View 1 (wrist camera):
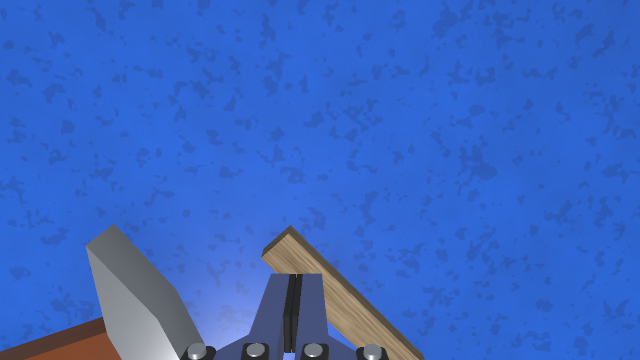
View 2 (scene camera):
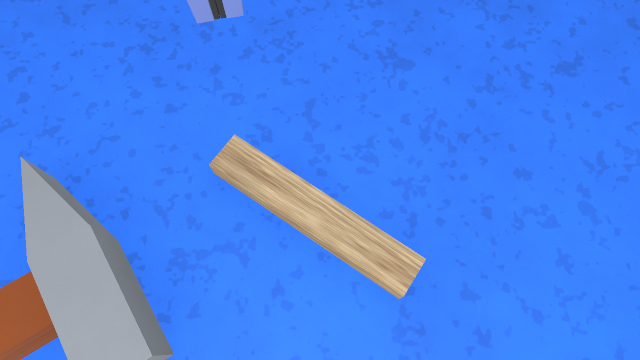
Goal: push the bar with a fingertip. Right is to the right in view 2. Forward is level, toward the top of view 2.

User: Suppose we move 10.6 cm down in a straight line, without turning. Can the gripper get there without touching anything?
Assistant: No
